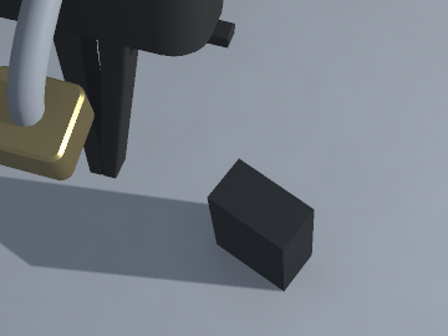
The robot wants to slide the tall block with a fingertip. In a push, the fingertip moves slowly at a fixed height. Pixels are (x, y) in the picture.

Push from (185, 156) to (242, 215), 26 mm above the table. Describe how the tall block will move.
It slides along with almost no turn.
